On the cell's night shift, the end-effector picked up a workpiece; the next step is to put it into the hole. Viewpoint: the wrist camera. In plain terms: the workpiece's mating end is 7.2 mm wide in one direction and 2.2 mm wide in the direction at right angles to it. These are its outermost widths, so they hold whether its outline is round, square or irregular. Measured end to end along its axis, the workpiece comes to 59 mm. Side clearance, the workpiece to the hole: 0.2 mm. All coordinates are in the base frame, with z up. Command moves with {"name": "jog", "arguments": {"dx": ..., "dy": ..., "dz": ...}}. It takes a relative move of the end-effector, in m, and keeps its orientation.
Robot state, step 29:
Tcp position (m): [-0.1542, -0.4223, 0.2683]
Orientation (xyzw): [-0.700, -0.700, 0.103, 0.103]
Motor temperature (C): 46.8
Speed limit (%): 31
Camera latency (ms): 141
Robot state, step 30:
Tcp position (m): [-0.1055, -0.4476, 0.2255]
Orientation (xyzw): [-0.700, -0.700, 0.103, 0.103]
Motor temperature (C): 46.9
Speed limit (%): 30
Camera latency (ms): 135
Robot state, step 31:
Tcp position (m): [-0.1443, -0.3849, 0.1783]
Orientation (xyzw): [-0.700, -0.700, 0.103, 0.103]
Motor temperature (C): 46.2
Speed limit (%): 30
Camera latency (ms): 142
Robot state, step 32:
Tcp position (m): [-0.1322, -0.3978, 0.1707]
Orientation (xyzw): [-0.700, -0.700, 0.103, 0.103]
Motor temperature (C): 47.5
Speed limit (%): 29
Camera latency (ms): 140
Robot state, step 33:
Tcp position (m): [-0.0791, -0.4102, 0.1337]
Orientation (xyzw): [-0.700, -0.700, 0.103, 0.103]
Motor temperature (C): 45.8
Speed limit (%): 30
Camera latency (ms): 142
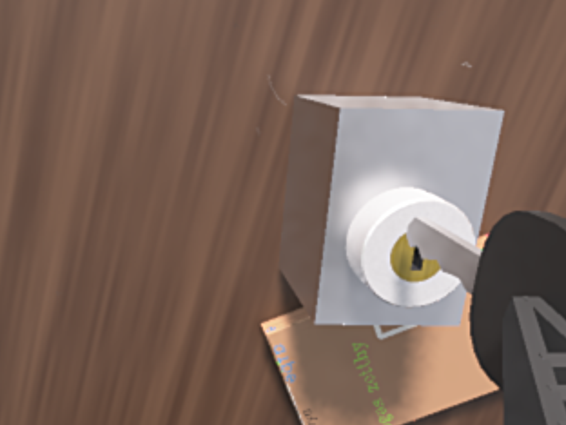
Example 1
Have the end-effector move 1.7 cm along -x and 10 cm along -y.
{"name": "jog", "arguments": {"dx": -0.0170, "dy": -0.1000, "dz": 0.0000}}
